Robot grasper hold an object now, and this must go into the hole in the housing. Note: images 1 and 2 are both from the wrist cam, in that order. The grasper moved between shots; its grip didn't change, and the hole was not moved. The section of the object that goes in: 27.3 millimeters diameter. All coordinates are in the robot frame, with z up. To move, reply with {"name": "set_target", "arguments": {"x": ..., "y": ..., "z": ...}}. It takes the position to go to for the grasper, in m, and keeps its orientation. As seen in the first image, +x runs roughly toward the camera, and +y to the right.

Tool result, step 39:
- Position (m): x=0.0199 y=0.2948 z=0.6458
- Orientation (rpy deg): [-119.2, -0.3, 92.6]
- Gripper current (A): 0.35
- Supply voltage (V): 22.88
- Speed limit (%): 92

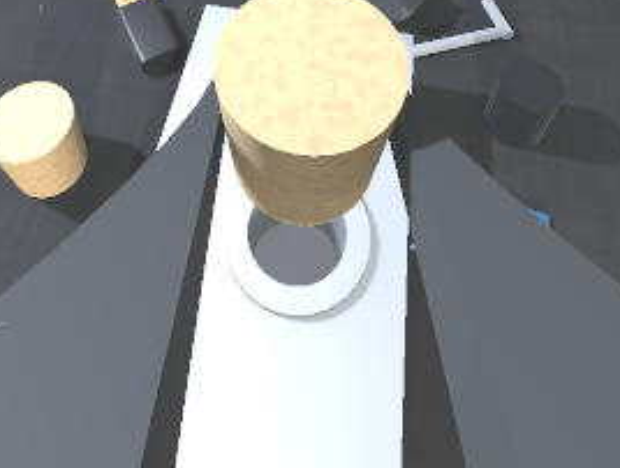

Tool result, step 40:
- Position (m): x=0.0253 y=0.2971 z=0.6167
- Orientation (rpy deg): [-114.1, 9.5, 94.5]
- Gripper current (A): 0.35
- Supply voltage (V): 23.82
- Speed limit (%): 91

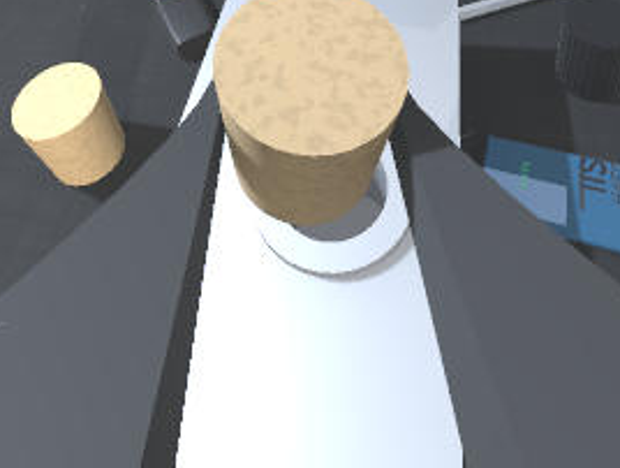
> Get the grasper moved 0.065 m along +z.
{"name": "set_target", "arguments": {"x": 0.0253, "y": 0.2971, "z": 0.6817}}
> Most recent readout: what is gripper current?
0.35 A
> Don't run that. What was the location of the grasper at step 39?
x=0.0199 y=0.2948 z=0.6458
